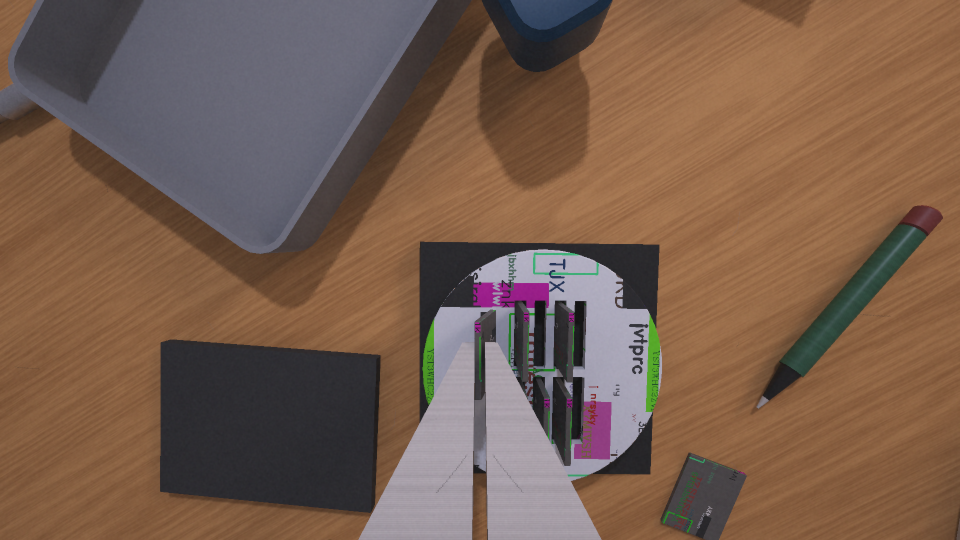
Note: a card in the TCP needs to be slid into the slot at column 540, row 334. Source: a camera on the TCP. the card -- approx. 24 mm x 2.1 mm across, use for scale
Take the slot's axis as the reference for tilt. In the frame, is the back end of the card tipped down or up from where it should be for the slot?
up
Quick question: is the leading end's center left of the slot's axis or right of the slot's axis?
left
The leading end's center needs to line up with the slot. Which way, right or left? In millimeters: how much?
17.9 mm right
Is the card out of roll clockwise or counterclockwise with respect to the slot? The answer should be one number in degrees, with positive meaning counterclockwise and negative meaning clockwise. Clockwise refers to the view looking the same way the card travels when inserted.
1
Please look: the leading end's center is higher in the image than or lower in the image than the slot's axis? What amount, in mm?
2.0 mm lower
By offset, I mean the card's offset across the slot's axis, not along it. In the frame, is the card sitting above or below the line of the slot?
Below
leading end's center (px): (493,341)
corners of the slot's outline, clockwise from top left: (534,300), (546,300), (545,369), (533,368)
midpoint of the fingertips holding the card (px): (479,349)
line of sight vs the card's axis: 14 degrees
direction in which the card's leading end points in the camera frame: [0.18, -0.02, 0.98]
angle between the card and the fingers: 34 degrees
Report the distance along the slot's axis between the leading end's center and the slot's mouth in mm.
Unclear from nearly end-on: probably 0 to 12 mm. A side view would settle it.
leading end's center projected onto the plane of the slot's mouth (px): (492,340)
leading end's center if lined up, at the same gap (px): (540,336)
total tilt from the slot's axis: 11 degrees
